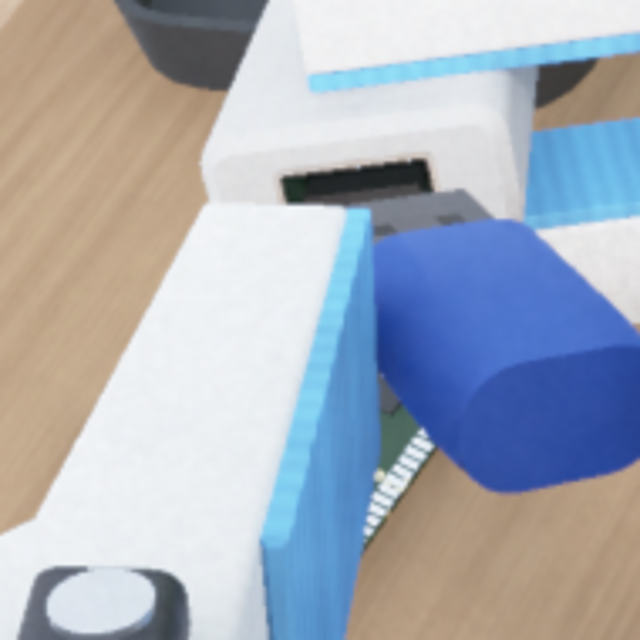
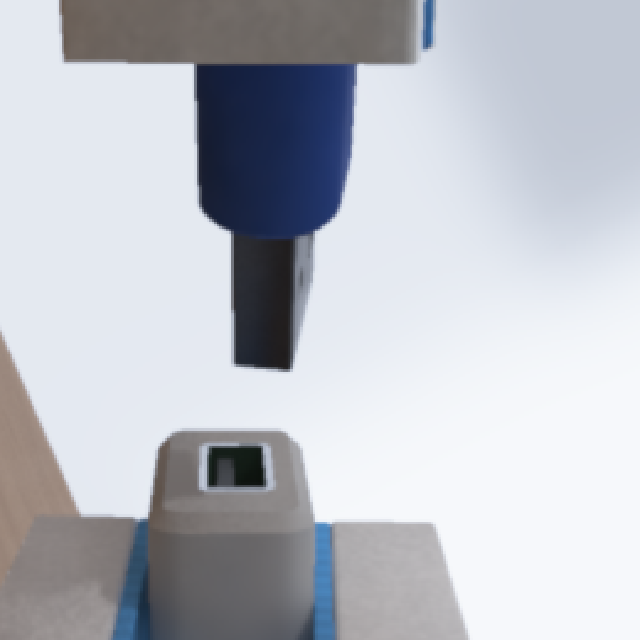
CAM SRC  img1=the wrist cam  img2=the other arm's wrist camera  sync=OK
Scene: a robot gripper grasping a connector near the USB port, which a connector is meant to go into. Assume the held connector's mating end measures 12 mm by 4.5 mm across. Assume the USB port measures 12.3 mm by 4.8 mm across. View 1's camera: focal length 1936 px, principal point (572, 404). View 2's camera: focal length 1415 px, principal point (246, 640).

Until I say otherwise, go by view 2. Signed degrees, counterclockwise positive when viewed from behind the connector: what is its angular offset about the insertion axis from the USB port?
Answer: -10
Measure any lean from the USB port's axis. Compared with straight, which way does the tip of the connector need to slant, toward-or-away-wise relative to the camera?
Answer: Toward the camera
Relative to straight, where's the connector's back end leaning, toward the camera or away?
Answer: It's leaning toward the camera.
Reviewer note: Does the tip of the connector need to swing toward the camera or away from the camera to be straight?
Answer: The tip needs to swing 25° toward the camera.
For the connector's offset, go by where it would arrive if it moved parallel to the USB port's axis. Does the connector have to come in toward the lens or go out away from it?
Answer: out
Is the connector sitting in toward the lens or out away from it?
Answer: in
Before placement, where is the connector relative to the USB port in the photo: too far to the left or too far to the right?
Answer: It's too far to the right.
